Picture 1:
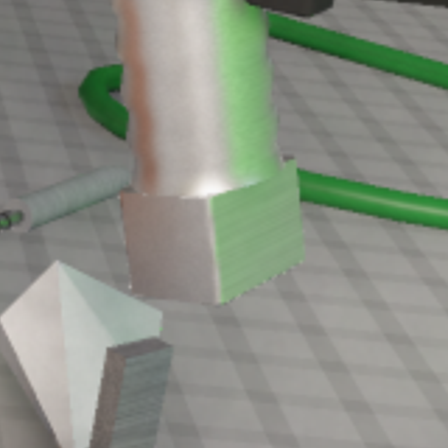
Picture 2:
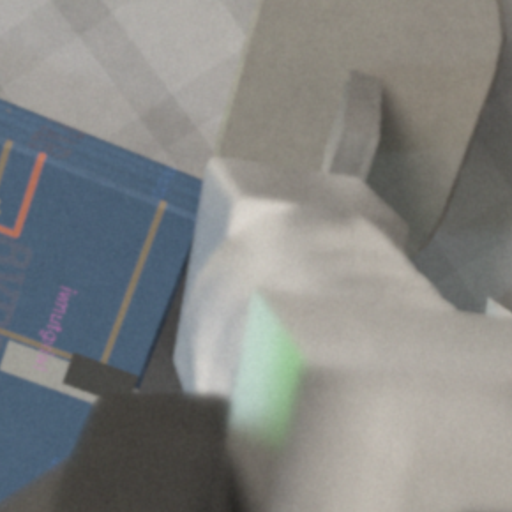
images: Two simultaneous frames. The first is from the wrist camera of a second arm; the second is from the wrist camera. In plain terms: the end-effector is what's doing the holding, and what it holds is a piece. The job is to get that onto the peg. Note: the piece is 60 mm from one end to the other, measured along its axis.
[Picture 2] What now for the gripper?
Tilt the piece's rear end 15 degrees left and 7 degrees away from the camera, pivoting on its leading end. Twist it 6 degrees clockwise, as seen from its rear end. Move the piece 5.3 mm right and 6.5 mm towards the camera. Then push it straight on.
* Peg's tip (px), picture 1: (140, 347)
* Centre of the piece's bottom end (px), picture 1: (219, 278)
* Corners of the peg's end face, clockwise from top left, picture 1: (106, 347), (154, 336), (174, 346), (126, 358)
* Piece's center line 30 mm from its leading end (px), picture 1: (192, 39)
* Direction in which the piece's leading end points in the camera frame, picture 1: [0.15, 0.95, 0.27]
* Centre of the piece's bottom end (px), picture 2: (268, 273)
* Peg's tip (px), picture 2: (346, 177)
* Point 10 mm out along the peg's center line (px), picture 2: (342, 215)
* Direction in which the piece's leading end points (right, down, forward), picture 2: [-0.30, -0.35, 0.89]
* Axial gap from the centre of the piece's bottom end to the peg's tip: 9.8 mm
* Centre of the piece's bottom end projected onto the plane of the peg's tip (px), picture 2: (277, 232)
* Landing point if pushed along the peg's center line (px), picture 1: (204, 350)
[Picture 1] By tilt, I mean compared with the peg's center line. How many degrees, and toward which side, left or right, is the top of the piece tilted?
17 degrees, left
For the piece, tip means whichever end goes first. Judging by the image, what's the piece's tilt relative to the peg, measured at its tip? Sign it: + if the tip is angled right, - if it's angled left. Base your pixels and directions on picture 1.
17°
